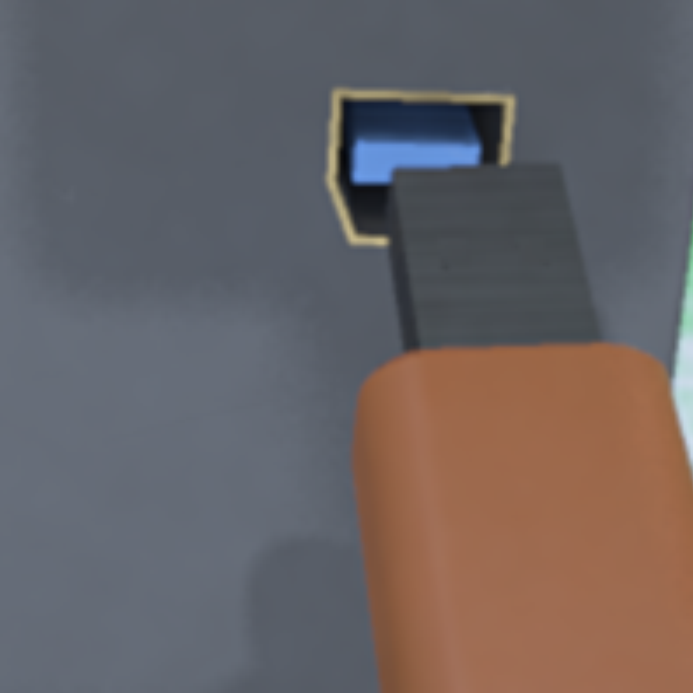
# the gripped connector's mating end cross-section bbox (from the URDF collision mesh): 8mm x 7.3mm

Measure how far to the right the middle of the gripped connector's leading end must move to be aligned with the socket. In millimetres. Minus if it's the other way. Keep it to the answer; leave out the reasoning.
-2

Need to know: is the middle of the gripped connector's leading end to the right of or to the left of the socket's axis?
Right

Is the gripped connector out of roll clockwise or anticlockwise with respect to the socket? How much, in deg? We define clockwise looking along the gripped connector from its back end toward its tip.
2 deg anticlockwise

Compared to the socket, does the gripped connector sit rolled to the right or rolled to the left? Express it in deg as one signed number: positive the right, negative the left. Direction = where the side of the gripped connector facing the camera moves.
-2

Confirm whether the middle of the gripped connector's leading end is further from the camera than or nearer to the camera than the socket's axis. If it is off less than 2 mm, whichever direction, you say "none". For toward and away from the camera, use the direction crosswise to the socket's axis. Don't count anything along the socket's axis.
none

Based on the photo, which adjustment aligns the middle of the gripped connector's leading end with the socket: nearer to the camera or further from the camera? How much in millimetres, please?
1 mm further

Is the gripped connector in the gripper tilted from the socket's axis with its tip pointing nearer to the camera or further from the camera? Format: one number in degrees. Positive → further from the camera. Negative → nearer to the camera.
-24

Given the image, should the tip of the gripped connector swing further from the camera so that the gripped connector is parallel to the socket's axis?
Yes
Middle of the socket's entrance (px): (417, 169)
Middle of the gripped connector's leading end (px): (467, 212)
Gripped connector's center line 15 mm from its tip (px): (516, 468)
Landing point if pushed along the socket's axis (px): (450, 151)
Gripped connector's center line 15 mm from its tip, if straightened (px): (508, 358)
